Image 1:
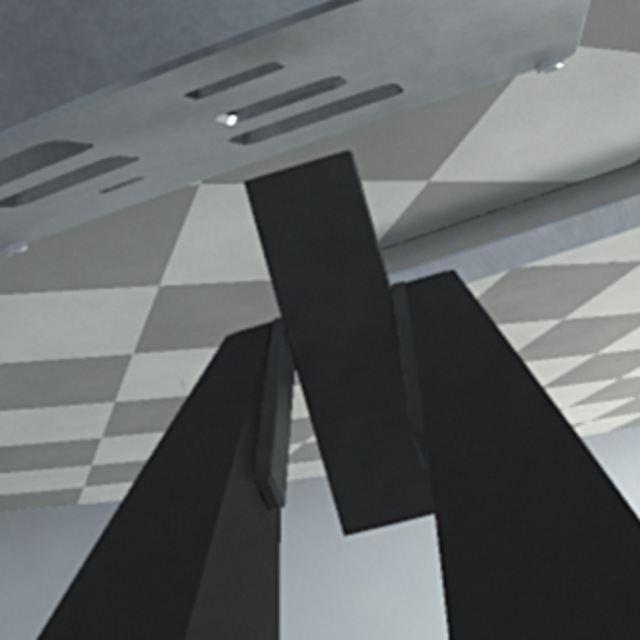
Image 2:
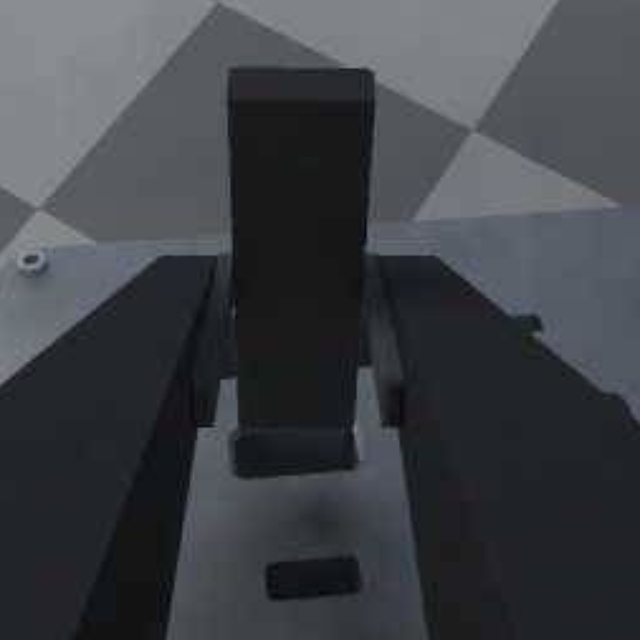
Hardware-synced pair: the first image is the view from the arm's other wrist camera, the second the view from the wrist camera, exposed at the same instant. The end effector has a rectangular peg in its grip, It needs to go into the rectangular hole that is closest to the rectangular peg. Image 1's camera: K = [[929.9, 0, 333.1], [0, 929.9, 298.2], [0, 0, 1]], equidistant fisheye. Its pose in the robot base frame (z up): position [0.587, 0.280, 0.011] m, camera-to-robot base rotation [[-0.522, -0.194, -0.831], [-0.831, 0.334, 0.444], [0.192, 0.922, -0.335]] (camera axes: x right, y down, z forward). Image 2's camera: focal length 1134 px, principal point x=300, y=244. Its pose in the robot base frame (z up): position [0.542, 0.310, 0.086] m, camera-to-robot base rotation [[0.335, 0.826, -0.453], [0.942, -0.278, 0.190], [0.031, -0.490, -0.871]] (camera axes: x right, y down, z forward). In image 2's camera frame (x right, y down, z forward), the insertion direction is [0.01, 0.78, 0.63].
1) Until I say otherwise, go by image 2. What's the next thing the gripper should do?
Twist the rectangular peg 6 degrees counterclockwise, as seen from its tail end. Move the rectangular peg 2.2 mm away from the camera. Then push it straight in.
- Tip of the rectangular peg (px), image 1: x=299, y=167
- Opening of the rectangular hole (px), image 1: x=281, y=100
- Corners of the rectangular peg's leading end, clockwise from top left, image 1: x=242, y=181, x=349, y=149, x=354, y=154, x=251, y=185
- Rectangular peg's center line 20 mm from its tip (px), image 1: x=341, y=319
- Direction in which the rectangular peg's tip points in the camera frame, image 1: [-0.27, -0.96, -0.01]
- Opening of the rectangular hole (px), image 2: x=296, y=448
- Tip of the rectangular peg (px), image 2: x=296, y=410
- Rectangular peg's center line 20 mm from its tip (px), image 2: x=298, y=289
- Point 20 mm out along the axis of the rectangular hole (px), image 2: x=294, y=334
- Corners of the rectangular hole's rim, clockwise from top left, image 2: x=233, y=431, x=352, y=421, x=361, y=465, x=236, y=476
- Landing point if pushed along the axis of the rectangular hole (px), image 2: x=297, y=461
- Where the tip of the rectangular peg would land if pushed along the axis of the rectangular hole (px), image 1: x=277, y=98
